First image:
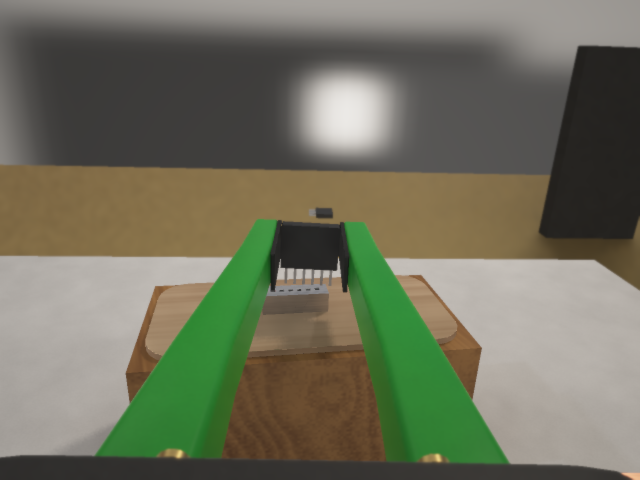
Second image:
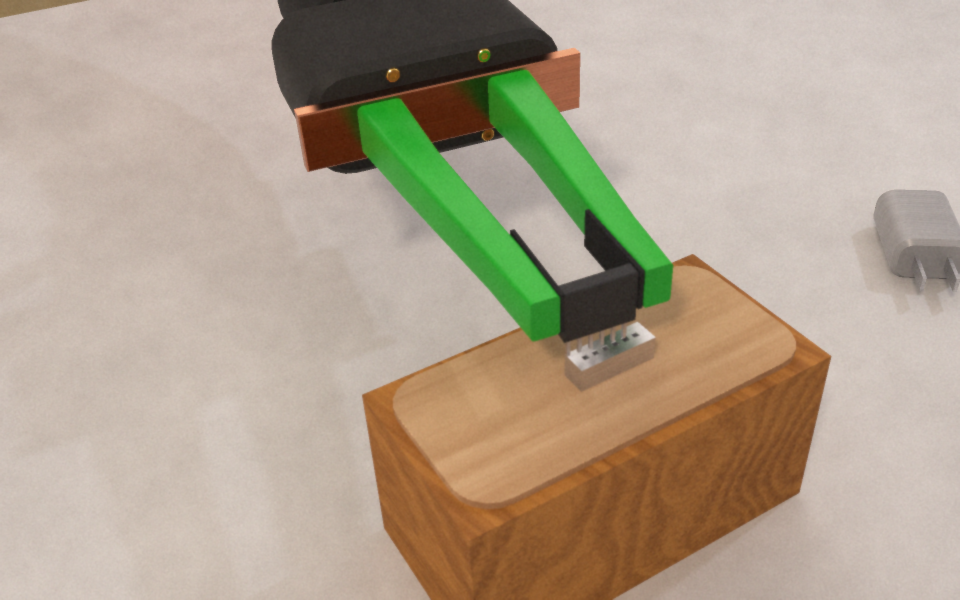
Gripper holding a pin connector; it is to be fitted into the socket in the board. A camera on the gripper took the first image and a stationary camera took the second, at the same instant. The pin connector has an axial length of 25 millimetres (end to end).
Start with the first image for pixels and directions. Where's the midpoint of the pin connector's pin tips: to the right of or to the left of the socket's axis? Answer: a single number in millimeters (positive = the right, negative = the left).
5.0
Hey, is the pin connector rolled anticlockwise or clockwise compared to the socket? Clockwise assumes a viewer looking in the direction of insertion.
Clockwise
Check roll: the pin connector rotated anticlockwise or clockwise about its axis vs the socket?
Clockwise
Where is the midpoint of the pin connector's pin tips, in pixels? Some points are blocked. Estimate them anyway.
(307,284)
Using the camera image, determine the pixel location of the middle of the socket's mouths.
(294,289)
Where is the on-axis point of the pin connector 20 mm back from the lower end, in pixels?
(310,236)
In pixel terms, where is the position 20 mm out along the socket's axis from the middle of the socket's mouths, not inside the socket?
(295,242)
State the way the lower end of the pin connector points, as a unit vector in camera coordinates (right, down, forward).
[-0.06, 0.94, 0.32]
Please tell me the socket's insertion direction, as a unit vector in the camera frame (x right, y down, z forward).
[-0.03, 0.93, 0.36]
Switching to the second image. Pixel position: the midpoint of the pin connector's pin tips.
(595,345)
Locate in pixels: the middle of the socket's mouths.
(610,345)
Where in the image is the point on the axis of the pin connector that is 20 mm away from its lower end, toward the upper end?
(597,292)
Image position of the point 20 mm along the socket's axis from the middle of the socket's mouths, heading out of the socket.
(613,290)
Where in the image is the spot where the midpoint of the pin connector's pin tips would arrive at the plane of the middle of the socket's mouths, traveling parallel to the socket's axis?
(595,351)
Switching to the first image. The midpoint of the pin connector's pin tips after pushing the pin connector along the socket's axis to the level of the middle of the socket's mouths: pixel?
(307,289)
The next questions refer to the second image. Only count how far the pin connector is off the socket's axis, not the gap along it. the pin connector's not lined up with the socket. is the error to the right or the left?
to the left
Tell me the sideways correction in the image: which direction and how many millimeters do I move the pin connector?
Right, 4.1 mm
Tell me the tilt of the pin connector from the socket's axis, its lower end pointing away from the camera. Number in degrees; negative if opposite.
3
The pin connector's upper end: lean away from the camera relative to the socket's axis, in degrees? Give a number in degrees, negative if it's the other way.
-3
